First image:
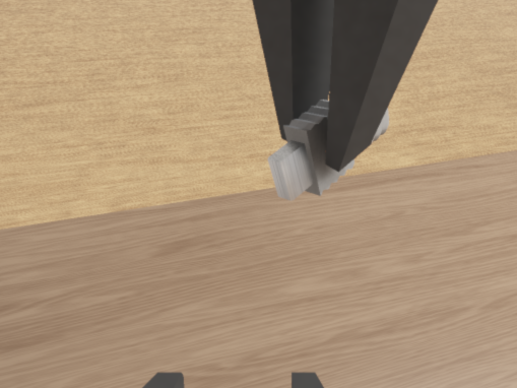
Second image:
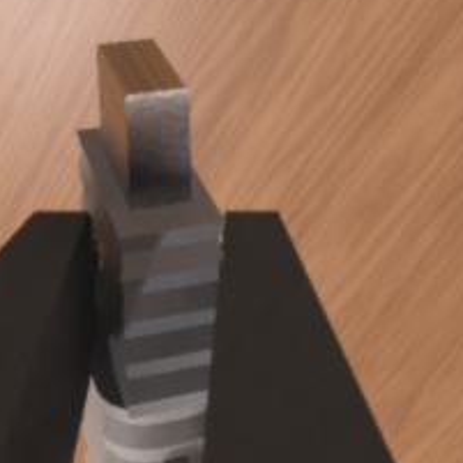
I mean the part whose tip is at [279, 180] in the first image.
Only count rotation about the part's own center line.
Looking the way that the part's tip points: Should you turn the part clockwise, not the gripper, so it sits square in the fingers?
No

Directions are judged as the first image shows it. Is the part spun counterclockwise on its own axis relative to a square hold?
Yes

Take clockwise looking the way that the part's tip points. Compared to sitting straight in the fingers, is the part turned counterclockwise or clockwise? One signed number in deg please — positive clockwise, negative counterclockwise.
18

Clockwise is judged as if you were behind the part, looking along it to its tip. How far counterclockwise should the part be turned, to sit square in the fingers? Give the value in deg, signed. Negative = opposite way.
18
